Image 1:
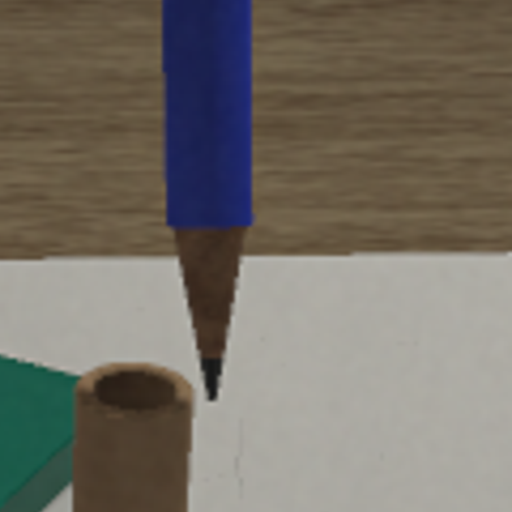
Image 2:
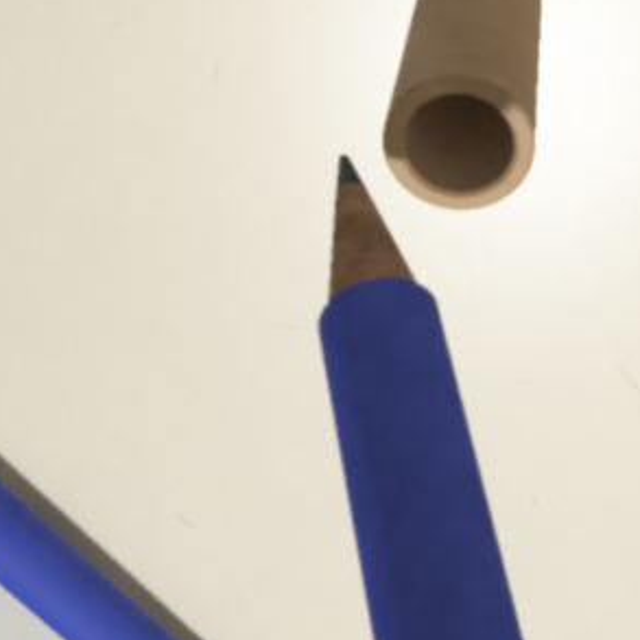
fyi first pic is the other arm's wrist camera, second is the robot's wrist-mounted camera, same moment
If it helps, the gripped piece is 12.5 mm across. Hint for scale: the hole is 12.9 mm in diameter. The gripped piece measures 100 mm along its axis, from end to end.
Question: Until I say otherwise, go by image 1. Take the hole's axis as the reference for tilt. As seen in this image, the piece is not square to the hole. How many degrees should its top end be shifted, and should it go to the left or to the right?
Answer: 4 degrees, to the right
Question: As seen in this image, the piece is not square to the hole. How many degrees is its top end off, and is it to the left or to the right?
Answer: 4 degrees, to the left
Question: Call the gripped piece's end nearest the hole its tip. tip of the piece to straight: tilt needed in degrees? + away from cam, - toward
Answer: +21°
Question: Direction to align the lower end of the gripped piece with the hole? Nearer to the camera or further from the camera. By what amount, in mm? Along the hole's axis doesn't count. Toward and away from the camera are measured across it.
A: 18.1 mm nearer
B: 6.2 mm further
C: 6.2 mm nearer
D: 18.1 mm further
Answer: B
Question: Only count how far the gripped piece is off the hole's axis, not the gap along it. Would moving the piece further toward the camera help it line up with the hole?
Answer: No
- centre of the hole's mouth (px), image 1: [135, 388]
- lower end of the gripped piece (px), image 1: [212, 399]
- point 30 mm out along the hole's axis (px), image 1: [143, 200]
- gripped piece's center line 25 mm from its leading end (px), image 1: [209, 226]
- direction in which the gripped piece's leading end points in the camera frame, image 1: [0.01, 0.97, 0.24]
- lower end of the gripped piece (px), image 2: [343, 158]
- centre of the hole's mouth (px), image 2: [459, 145]
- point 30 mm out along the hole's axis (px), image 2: [438, 282]
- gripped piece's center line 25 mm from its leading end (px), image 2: [378, 317]
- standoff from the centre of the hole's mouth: 2.1 mm
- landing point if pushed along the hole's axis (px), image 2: [346, 149]
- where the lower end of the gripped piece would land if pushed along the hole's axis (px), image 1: [211, 412]
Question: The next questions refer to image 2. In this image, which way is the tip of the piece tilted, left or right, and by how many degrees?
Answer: Left, 18 degrees
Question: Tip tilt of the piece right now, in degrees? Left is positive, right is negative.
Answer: +18°
